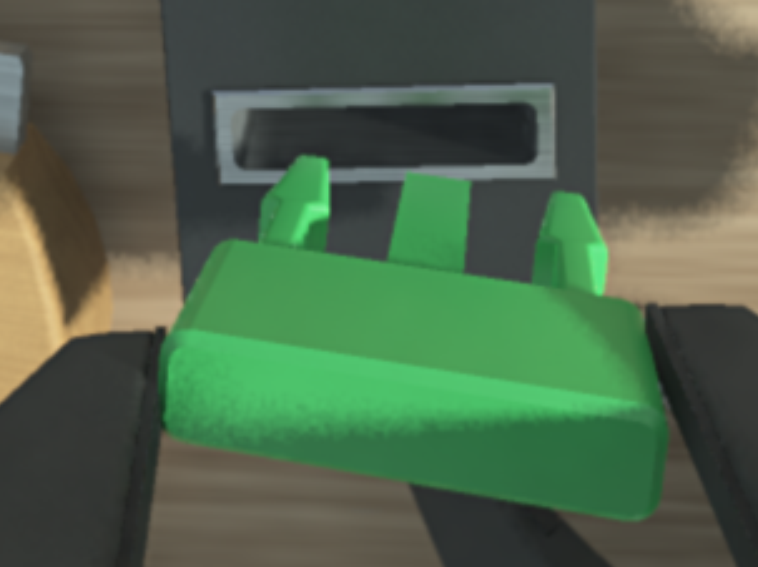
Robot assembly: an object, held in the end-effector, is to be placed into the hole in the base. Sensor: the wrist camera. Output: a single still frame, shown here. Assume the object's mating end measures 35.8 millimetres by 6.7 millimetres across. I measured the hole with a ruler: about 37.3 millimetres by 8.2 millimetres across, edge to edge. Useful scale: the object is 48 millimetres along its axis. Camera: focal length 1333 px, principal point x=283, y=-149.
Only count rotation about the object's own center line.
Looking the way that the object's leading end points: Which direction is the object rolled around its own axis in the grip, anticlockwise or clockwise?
clockwise
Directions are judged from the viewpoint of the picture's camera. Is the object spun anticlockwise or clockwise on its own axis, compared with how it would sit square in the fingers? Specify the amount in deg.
clockwise, 8°
